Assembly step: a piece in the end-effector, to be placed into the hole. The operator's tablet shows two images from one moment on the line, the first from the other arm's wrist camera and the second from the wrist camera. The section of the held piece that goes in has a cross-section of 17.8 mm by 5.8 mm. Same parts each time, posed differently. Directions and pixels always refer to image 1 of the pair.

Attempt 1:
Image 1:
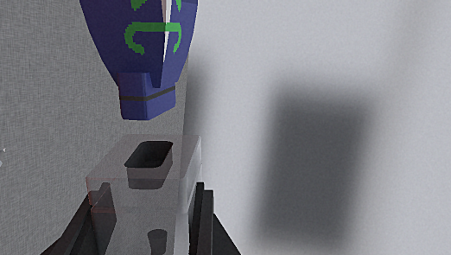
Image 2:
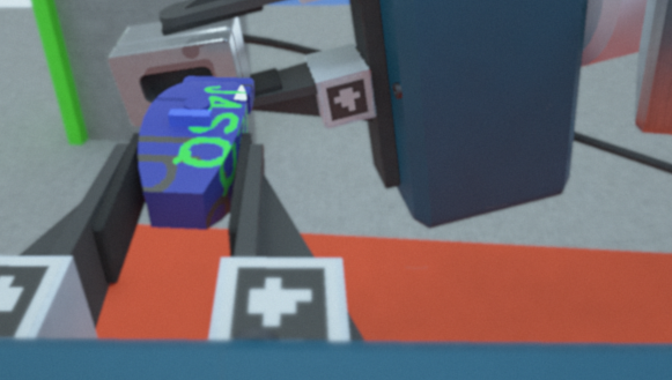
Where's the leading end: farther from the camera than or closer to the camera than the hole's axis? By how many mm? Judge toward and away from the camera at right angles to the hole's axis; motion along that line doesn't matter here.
15.7 mm closer

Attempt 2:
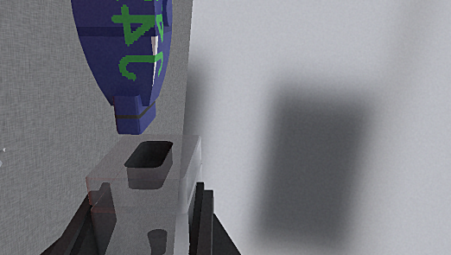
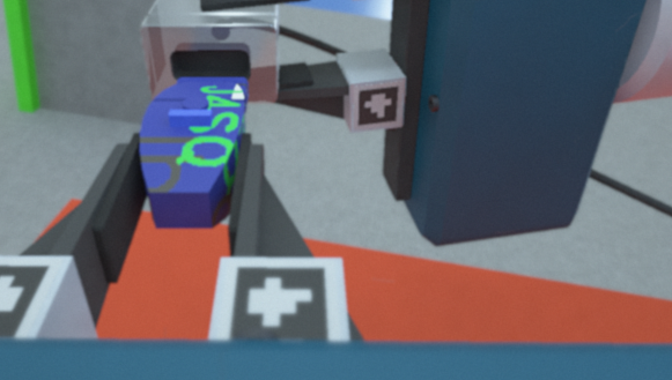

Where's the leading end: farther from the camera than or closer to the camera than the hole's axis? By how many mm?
1.0 mm closer

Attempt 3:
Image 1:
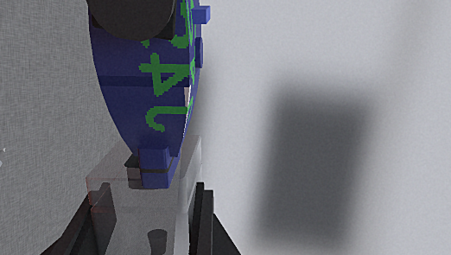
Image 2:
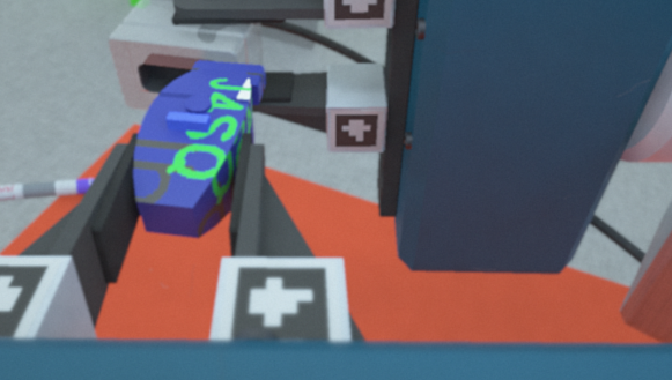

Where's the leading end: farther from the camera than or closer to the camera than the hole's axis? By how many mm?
17.2 mm closer

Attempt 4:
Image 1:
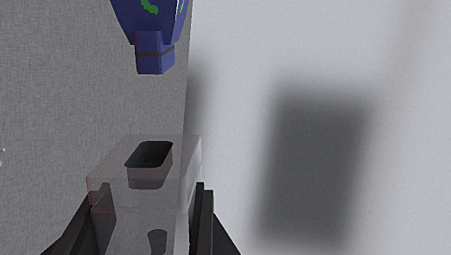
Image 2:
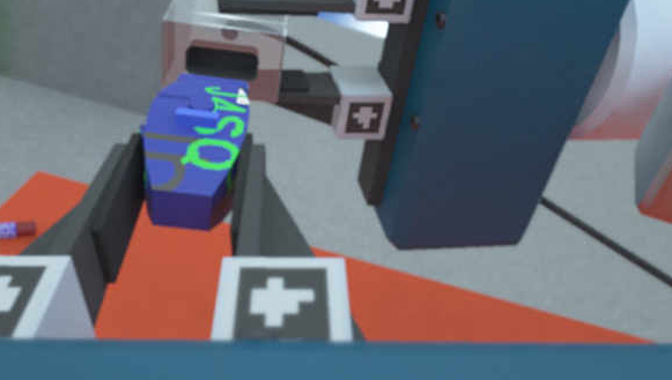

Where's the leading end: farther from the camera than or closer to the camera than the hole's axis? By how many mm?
0.7 mm closer

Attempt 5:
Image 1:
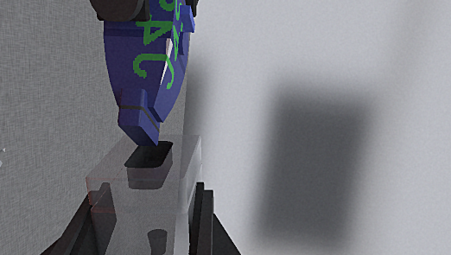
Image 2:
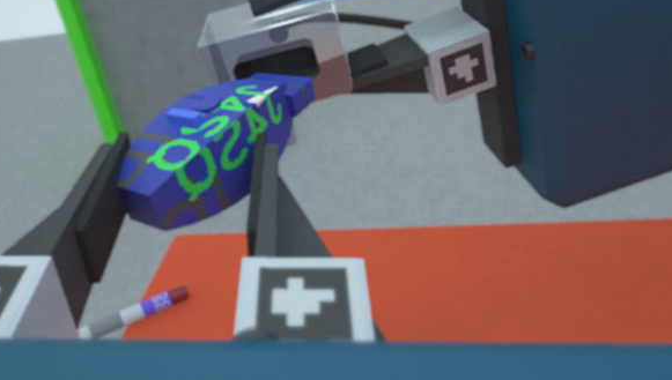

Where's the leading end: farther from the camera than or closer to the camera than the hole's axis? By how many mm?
1.3 mm closer
